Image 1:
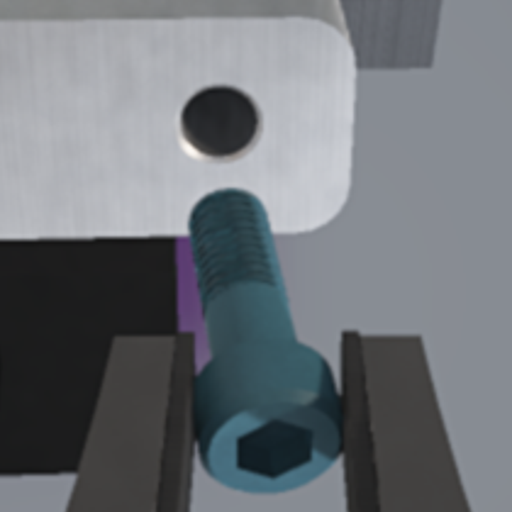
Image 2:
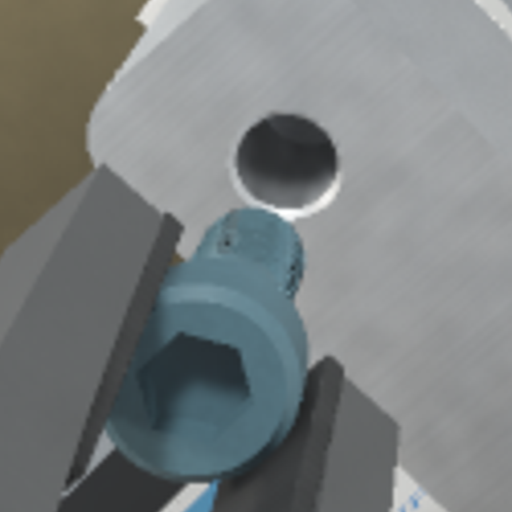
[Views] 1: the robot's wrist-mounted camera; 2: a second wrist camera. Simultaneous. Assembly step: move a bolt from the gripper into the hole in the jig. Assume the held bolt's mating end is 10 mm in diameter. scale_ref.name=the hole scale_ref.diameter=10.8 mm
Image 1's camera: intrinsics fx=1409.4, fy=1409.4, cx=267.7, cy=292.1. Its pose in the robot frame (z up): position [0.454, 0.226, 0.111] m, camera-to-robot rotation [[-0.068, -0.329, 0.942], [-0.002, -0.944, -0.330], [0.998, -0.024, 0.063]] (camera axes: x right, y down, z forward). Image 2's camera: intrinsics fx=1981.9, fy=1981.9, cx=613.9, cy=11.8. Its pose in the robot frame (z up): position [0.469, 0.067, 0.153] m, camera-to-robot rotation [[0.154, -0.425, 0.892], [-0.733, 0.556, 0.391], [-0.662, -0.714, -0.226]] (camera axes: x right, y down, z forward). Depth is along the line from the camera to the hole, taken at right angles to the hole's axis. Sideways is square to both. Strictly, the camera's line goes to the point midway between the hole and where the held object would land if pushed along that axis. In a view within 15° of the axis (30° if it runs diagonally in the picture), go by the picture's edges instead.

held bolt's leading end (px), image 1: (227, 218)
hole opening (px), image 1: (219, 124)
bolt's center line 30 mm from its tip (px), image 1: (262, 390)
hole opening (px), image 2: (286, 164)
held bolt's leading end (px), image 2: (252, 256)
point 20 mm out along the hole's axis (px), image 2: (260, 236)
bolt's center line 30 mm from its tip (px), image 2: (210, 353)
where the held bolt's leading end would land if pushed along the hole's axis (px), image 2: (285, 164)
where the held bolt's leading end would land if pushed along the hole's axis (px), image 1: (219, 124)
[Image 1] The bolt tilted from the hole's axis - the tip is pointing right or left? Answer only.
left
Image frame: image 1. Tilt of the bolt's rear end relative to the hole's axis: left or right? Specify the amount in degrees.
right, 4°
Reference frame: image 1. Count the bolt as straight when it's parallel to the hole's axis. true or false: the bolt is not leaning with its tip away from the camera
true
